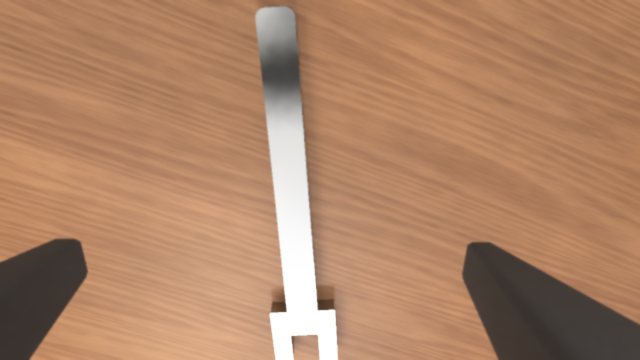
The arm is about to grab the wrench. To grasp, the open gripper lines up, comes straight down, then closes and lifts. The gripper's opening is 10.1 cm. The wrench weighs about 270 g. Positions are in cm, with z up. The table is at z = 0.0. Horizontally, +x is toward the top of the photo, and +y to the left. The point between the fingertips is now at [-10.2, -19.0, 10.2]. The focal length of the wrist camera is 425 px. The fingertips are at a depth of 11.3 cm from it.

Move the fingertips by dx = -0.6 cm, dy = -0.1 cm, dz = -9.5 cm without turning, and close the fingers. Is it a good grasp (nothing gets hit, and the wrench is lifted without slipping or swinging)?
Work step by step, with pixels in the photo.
Open fingertips: [189, 153] and [401, 156]
Their height above the table: 0.7 cm
Way in: clear.
The fingers overlap it by 0.3 cm from their tips.
Width at the pads: 1.6 cm
Once gripped, the pads press on it head-on.
Weight: about 270 g
Center of mass: [295, 228], 4.2 cm horizontally from the middle of where it's gripped
The pads can hold that.
Answer: Yes.

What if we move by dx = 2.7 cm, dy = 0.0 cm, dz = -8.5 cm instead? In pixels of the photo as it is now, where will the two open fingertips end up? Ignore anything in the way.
[170, 87] and [409, 90]

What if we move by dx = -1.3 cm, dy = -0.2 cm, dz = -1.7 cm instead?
[129, 261] and [449, 263]

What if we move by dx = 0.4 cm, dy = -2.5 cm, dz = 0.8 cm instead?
[167, 262] and [577, 265]
